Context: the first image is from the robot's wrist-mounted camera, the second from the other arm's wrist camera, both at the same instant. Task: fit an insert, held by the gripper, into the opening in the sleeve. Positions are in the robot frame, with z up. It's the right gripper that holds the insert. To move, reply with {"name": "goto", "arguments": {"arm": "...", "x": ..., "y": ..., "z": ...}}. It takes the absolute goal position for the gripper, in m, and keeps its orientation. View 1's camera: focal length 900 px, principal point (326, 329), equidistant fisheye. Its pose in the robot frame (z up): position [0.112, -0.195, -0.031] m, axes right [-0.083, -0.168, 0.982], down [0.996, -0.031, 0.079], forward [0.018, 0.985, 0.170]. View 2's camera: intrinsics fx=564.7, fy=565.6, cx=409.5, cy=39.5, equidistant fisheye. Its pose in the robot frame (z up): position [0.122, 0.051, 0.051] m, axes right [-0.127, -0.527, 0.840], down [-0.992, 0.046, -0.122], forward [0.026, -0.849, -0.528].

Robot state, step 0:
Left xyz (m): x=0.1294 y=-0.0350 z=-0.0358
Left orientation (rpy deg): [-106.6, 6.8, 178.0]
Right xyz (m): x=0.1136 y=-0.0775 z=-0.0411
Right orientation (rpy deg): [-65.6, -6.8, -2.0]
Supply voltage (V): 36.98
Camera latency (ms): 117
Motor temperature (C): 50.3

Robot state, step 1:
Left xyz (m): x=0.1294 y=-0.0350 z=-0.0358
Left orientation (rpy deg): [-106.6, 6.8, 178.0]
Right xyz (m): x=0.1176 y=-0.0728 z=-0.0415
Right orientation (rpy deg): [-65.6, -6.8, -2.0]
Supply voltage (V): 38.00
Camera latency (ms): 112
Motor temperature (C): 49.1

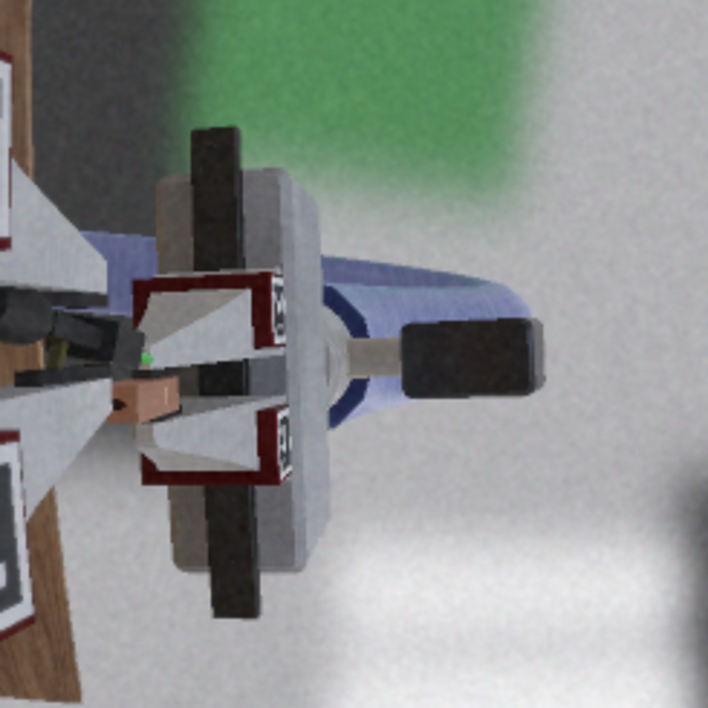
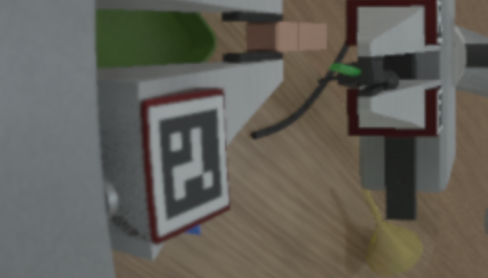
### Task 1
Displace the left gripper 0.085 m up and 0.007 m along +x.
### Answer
{"name": "goto", "arguments": {"arm": "left", "x": 0.1364, "y": -0.0350, "z": 0.0492}}

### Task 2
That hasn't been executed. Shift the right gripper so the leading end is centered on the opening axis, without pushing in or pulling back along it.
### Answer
{"name": "goto", "arguments": {"arm": "right", "x": 0.1255, "y": -0.0714, "z": -0.0462}}
